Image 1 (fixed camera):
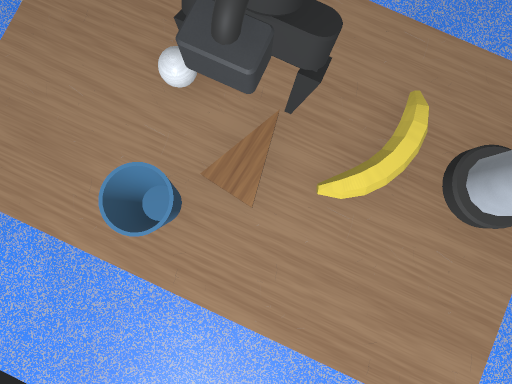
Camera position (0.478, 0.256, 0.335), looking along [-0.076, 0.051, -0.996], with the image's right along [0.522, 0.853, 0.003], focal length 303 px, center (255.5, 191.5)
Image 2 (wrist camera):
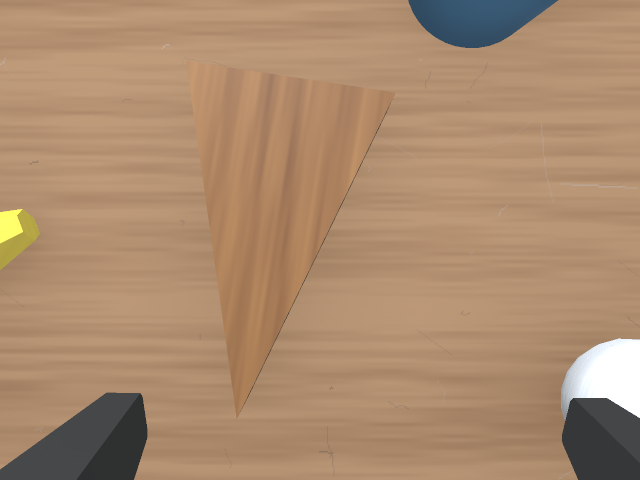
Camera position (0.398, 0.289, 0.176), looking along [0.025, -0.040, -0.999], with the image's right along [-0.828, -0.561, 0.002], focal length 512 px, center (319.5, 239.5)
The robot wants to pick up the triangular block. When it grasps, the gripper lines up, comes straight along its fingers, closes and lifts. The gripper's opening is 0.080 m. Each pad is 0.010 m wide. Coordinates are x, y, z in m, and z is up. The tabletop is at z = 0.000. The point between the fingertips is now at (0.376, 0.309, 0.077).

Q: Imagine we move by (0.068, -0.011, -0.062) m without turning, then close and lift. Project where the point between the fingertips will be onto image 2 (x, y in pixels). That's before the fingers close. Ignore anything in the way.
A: (181, 206)

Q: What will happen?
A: A finger hits the triangular block on the way in.

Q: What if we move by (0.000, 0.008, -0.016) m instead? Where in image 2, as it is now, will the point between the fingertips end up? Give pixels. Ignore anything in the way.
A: (330, 423)

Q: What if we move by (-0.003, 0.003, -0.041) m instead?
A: (347, 385)

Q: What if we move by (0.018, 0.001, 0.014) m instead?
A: (266, 385)
